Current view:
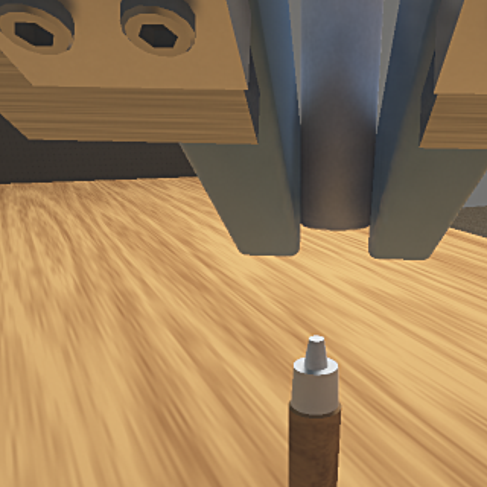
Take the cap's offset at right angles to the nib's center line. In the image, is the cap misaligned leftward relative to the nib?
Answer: No
